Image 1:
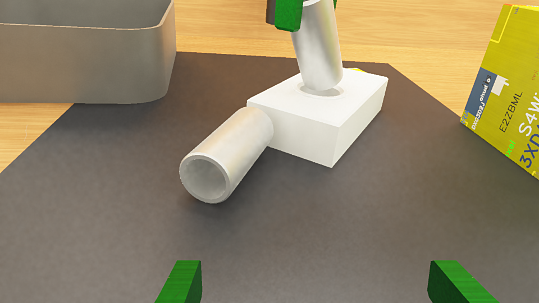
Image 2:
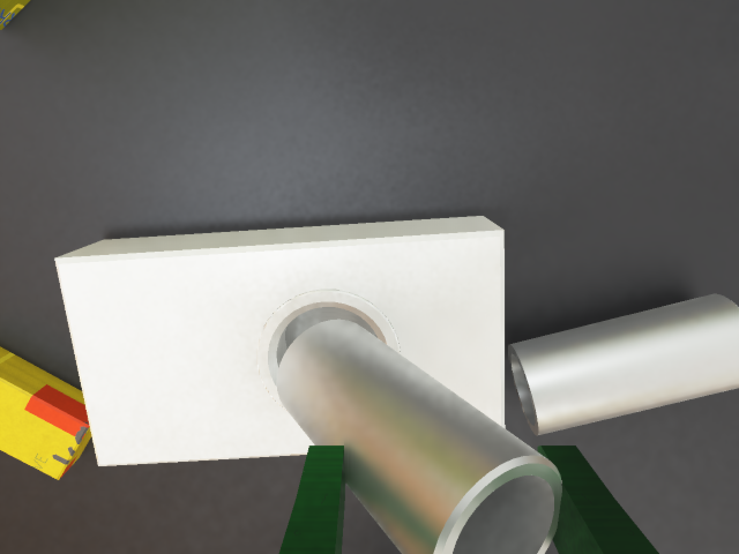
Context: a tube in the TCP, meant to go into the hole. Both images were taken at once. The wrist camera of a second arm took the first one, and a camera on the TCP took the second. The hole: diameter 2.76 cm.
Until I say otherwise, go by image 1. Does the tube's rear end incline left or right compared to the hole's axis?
left
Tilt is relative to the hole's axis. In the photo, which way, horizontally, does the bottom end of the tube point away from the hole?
Right
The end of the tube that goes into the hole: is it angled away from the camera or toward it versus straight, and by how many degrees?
Away from the camera, 27°
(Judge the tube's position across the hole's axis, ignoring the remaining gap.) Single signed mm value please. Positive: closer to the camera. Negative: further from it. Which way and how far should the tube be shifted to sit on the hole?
-1
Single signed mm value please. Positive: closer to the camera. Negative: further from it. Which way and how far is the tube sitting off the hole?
1
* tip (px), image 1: [322, 76]
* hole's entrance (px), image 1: [320, 88]
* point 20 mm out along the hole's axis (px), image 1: [324, 58]
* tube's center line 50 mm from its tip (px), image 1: [308, 8]
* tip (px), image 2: [328, 371]
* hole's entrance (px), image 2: [328, 360]
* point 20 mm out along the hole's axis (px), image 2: [322, 395]
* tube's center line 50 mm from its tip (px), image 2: [460, 495]
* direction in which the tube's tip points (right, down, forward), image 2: [-0.51, -0.28, 0.82]
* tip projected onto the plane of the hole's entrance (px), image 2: [331, 357]
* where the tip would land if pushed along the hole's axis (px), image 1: [320, 88]
